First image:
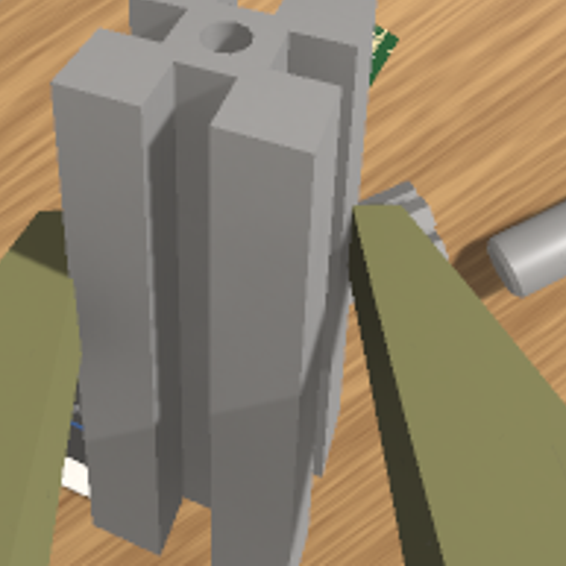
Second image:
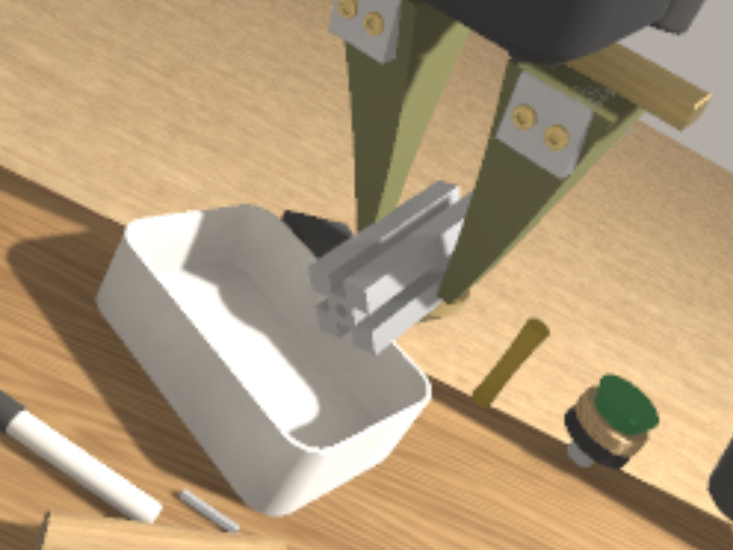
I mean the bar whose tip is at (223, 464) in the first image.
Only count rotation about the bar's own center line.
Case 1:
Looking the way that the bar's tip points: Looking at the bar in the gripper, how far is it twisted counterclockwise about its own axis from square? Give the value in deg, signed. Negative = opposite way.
-22
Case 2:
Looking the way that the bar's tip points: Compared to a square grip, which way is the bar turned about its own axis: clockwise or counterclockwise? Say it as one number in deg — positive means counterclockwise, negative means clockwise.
-22
